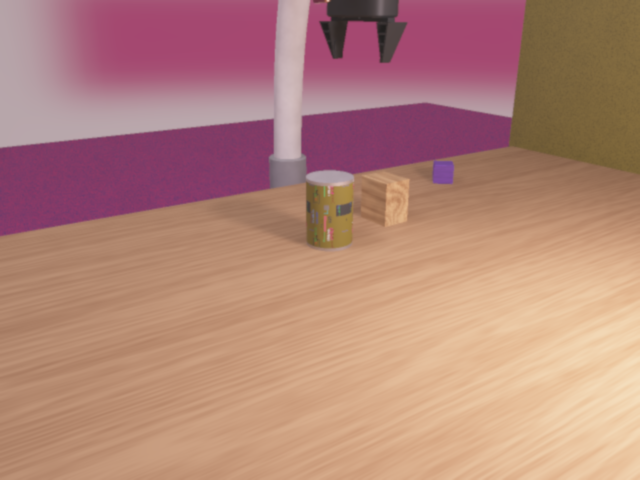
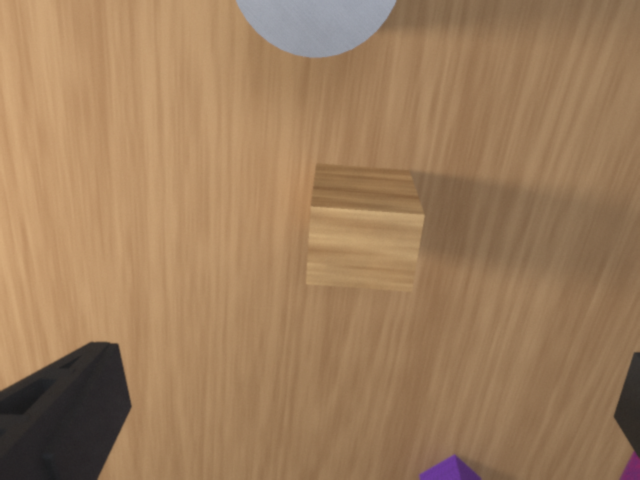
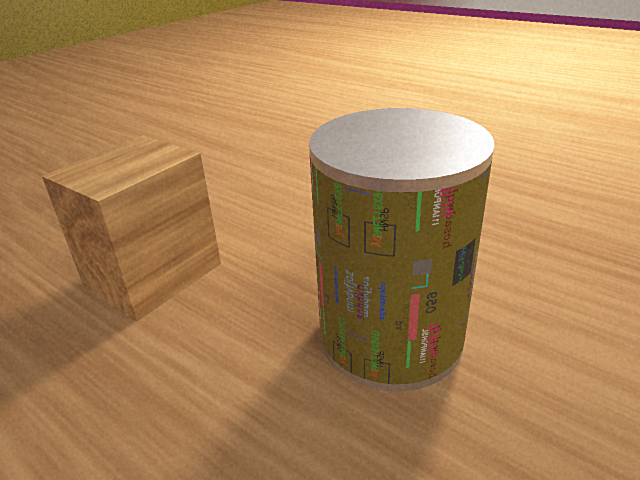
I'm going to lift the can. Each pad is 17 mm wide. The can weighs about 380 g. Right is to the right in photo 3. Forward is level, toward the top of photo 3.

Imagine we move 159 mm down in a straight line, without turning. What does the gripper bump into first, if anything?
Nothing
